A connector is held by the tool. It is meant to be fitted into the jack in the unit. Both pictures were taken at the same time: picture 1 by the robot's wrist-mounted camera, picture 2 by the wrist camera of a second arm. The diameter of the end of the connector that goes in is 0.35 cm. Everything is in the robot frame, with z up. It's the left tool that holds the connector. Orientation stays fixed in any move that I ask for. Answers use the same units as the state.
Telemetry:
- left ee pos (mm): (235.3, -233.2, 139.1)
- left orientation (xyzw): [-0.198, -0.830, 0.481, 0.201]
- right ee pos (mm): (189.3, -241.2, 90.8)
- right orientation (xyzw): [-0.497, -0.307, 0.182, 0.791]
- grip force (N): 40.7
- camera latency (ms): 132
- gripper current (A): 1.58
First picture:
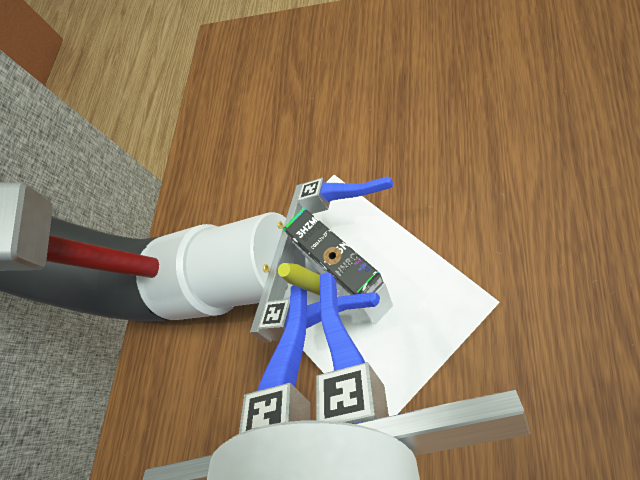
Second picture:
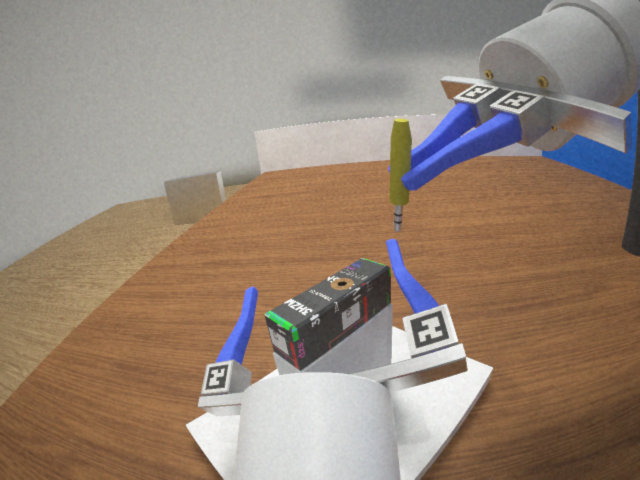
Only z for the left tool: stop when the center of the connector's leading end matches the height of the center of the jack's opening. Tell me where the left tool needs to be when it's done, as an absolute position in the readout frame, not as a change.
(235.3, -233.2, 119.6)
